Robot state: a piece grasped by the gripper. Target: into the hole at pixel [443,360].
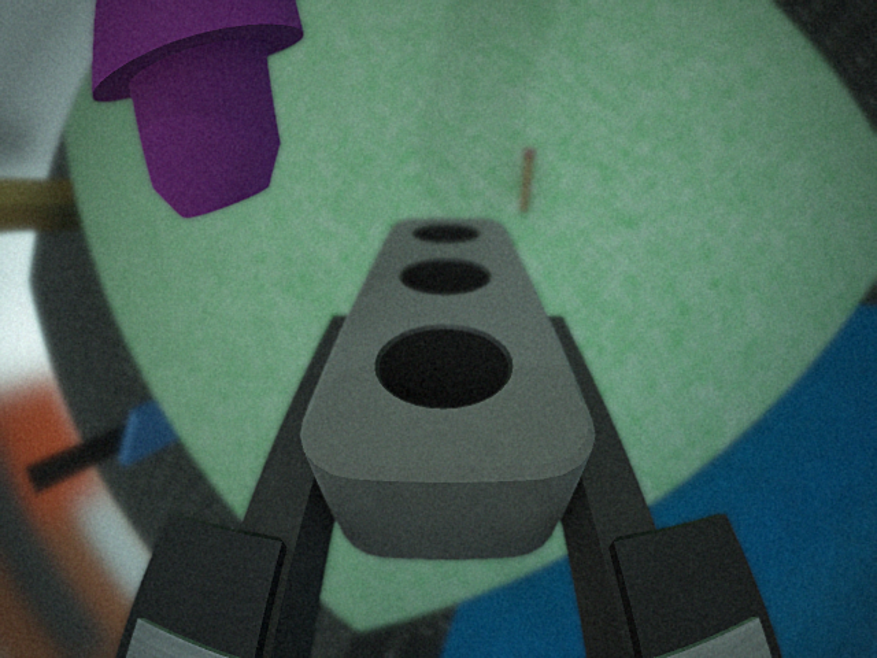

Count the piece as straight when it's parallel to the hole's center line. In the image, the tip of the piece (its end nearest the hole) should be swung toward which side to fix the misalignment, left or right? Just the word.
left

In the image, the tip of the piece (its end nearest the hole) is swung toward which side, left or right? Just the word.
right

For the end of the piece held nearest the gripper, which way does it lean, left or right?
left

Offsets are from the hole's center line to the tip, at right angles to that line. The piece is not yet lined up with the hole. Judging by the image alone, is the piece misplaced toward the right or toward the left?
Toward the left

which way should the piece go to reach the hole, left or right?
right

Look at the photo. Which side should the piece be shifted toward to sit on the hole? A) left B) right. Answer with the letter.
B

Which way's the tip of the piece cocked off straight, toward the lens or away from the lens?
Away

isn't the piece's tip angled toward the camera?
no

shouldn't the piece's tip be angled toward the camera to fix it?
yes
